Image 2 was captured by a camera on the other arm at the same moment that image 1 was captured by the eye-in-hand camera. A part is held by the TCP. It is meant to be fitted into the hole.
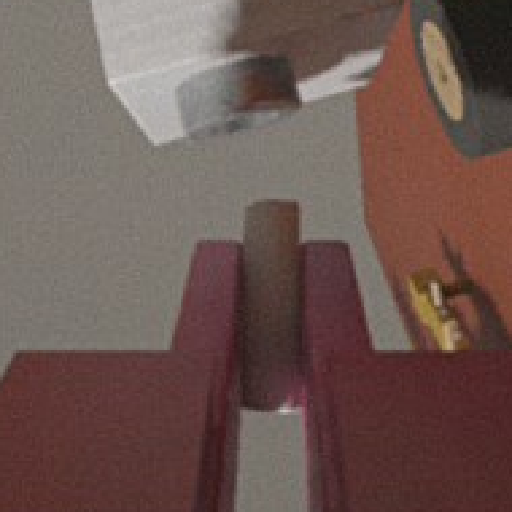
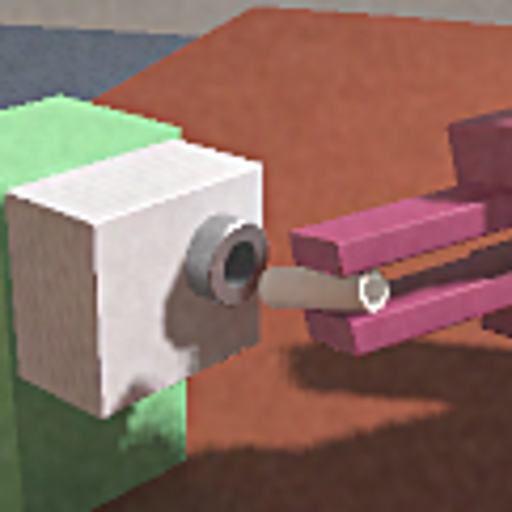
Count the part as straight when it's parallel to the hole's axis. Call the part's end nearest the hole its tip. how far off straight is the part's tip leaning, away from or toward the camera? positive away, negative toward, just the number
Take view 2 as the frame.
+8.7°

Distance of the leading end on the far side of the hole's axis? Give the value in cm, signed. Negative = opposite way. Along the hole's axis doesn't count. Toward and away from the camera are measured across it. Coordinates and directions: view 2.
-0.19

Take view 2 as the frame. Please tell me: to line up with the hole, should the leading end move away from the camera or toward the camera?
away

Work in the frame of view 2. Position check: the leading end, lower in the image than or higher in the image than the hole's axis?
lower

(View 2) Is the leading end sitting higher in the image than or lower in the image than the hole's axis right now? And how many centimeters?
lower, 0.19 cm

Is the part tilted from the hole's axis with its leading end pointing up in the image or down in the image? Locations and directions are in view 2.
down

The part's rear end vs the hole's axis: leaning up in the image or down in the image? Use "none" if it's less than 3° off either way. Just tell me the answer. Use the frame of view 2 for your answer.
up
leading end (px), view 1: (271, 202)
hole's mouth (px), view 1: (244, 123)
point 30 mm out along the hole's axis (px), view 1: (309, 361)
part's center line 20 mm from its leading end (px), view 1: (271, 371)
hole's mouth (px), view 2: (240, 264)
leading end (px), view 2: (273, 287)
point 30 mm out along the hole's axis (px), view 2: (366, 309)
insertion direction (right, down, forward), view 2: [-0.73, -0.25, 0.64]
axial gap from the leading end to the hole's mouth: 1.07 cm
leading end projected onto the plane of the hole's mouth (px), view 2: (231, 271)
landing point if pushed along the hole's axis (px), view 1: (250, 125)

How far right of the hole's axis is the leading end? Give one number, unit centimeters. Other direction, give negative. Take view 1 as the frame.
0.07

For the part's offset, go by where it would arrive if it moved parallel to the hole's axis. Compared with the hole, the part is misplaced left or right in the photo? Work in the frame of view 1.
Right
